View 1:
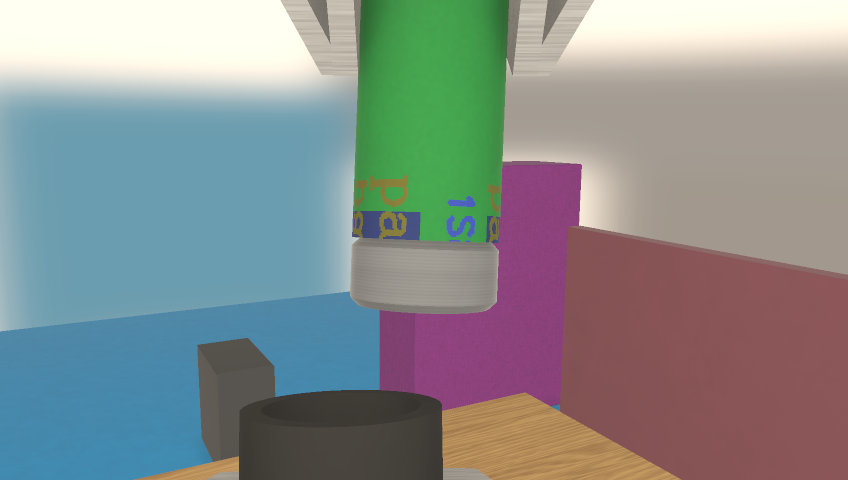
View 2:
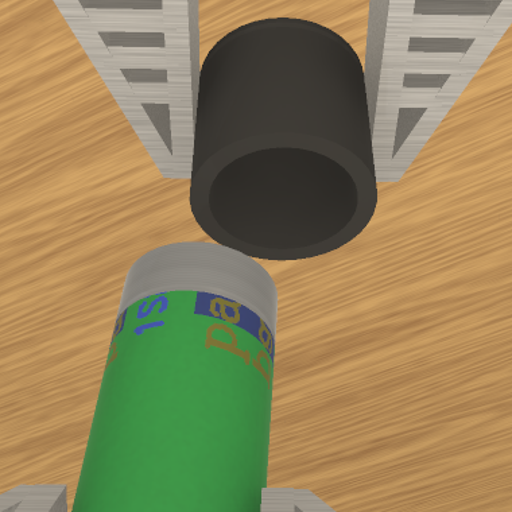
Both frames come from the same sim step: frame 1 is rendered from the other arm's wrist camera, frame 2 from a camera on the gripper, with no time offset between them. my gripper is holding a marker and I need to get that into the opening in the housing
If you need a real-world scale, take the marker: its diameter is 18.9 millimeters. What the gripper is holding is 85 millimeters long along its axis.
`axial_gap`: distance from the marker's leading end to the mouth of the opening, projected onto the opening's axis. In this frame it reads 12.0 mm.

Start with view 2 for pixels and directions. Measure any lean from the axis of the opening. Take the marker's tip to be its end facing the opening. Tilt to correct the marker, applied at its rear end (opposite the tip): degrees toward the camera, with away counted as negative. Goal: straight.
-4°
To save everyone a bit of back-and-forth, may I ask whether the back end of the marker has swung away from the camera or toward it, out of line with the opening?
Toward
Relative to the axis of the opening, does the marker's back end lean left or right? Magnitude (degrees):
3° left
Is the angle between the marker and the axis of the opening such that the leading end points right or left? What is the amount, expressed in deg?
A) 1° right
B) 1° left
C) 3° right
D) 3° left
C
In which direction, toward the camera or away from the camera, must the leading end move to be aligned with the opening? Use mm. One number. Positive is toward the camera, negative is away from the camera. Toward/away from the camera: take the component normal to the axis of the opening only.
+3
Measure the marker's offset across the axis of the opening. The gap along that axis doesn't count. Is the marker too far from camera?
Yes
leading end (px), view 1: (423, 305)
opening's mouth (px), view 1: (342, 405)
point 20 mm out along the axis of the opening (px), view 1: (341, 243)
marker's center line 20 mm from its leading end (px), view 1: (429, 150)
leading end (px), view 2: (202, 289)
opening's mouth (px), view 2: (283, 201)
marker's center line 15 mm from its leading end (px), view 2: (187, 390)
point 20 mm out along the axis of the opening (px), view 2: (285, 328)
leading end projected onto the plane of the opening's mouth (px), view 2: (206, 217)
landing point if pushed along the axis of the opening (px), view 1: (424, 399)
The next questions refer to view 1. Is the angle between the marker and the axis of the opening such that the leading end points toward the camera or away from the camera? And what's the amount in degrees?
5° away
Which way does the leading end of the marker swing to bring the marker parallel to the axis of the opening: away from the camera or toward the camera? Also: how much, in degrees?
5° toward
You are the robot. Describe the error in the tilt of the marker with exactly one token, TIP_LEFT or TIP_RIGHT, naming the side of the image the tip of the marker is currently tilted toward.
TIP_LEFT
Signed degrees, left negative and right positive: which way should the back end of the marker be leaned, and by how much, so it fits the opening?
-3°
